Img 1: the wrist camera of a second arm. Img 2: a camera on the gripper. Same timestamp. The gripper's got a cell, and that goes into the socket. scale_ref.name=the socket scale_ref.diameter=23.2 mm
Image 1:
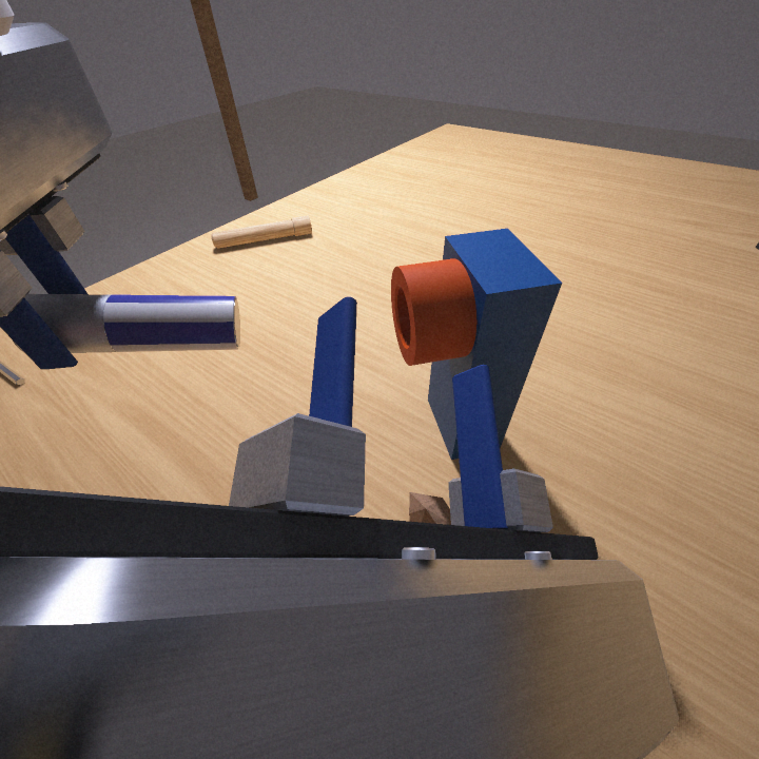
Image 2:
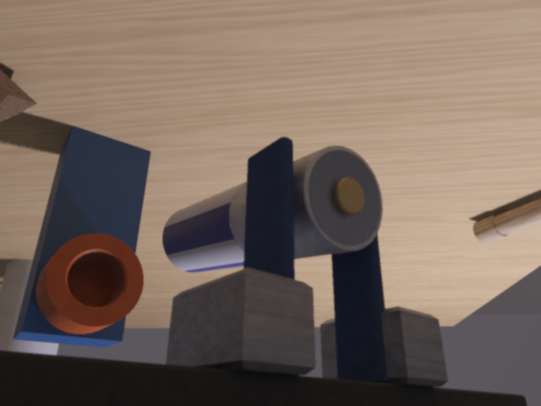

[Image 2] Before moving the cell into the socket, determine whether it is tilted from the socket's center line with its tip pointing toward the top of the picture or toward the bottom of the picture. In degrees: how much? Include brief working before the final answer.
Tip at (193, 239)
50 mm back along its center line: (285, 214)
If it were straight, that would be at (286, 179)
The difference has a component of 33.5 px toward the bottom of the picture
At about 3.85 px/mm, that's 33.5 / 3.85 = 8.7 mm
Its tail end leans asin(8.7 / 50) = 10° that way, so its tip points toward the top of the picture
So: 10° up
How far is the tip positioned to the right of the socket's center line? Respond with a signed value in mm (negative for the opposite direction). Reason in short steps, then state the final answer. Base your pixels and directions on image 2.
Tip at (193, 239), socket at (98, 278)
Gap along the axis ≈ 63.9 mm
Pushed straight in, it lands at (127, 282)
Its miss has a component of 29.6 px to the right
Scale that way ≈ 2.41 px/mm
Offset = 29.6 / 2.41 = 12.3 mm
So: 12.3
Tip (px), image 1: (237, 323)
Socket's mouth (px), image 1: (402, 317)
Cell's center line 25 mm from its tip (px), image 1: (168, 323)
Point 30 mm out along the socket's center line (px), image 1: (326, 328)
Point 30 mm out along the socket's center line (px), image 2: (121, 260)
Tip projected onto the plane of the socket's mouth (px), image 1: (394, 300)
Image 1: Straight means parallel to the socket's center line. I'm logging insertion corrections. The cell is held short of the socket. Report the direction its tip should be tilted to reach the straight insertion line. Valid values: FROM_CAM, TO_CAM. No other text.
TO_CAM
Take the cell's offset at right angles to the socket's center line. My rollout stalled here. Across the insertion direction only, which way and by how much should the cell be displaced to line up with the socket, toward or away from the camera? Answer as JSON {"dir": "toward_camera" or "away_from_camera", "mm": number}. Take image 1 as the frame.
{"dir": "toward_camera", "mm": 9.9}
